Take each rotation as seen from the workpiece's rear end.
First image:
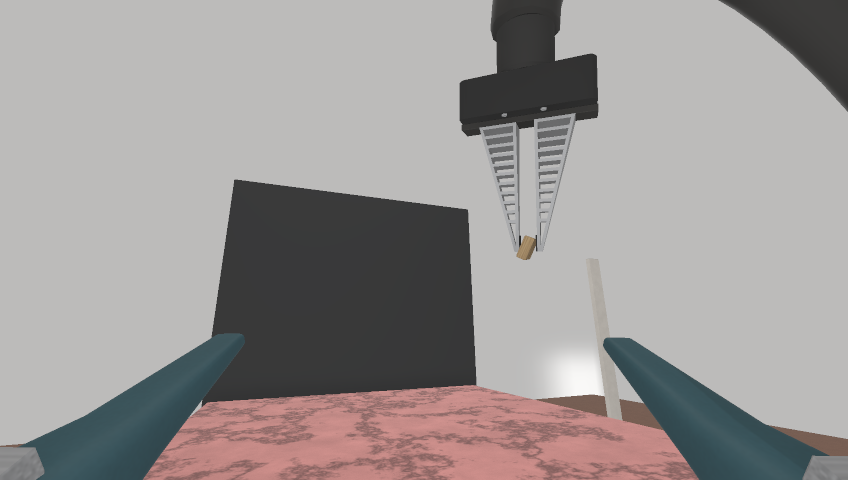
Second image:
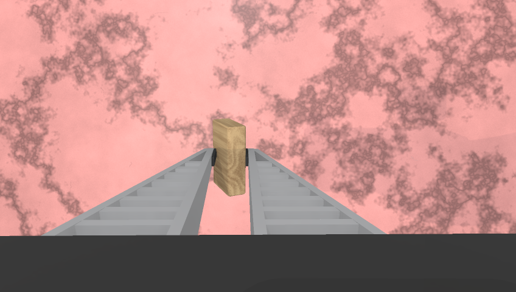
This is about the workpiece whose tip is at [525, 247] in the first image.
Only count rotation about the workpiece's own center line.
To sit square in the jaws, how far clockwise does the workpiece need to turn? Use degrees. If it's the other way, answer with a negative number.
23
